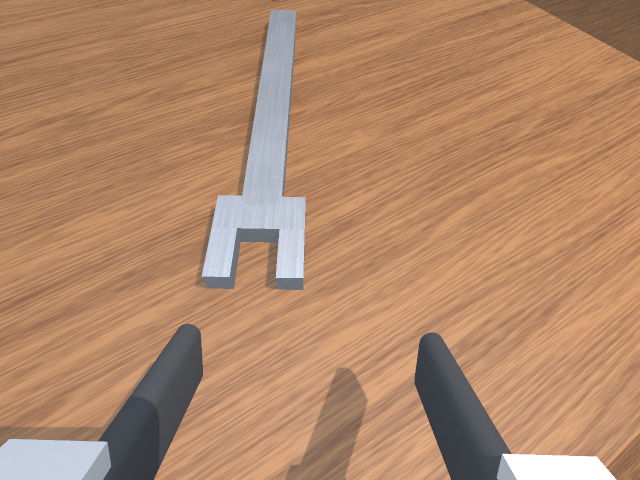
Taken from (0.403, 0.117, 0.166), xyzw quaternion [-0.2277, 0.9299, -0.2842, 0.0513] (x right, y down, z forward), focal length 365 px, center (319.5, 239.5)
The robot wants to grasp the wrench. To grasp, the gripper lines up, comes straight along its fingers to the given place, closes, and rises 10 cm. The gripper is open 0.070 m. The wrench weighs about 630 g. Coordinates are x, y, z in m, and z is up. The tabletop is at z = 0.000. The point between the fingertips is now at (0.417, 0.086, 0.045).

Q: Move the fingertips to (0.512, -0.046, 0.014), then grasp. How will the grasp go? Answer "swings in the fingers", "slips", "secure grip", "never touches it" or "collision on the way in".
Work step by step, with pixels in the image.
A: Open fingertips: (219, 114) and (328, 118)
Their height above the table: 0.014 m
Way in: clear.
The fingers overlap it by 0.011 m from their tips.
Width at the pads: 0.021 m
Once gripped, the pads press on it head-on.
Weight: about 630 g
Center of mass: (272, 123)
The pads can hold that.
Answer: secure grip
